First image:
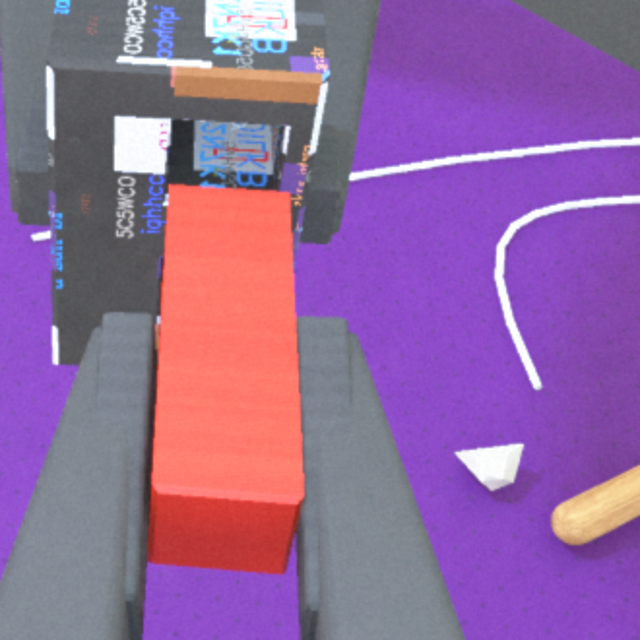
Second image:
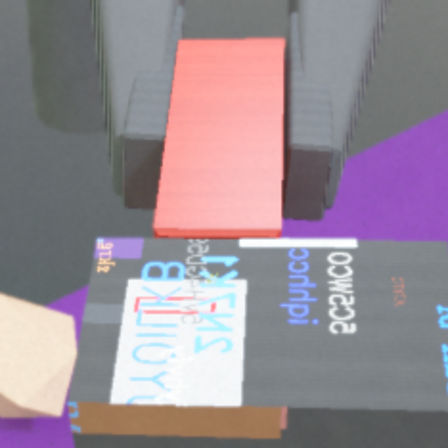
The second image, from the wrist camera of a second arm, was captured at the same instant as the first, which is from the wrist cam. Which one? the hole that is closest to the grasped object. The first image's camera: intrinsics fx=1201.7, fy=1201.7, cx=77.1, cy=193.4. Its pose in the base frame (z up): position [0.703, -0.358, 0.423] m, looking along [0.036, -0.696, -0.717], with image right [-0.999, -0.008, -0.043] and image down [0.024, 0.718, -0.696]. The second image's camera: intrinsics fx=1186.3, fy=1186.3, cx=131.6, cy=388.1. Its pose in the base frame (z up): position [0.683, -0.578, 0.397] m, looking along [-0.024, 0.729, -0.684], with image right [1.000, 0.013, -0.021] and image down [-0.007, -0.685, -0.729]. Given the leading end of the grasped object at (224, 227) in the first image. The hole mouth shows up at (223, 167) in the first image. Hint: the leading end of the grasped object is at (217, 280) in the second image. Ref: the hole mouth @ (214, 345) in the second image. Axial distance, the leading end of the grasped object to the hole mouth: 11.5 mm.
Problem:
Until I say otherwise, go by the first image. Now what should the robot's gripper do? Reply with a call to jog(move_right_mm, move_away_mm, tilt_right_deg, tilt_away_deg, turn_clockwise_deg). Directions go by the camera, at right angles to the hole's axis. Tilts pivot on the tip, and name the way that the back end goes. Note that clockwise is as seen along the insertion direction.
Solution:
jog(-0.1, -0.1, 0, 0, 0)
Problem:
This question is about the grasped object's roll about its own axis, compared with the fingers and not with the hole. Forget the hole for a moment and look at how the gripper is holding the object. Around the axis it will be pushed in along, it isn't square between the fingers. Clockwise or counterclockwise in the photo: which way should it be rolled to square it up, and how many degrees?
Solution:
counterclockwise, 4 degrees
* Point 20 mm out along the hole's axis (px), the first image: (223, 274)
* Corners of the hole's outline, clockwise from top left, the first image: (171, 120), (286, 127), (273, 210), (165, 203)
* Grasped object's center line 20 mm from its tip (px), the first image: (223, 347)
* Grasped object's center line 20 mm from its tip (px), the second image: (224, 183)
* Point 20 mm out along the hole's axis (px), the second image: (221, 236)
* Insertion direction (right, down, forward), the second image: [-0.10, 0.71, -0.69]
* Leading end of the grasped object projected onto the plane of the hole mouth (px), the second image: (213, 345)
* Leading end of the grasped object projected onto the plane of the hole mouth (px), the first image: (224, 167)
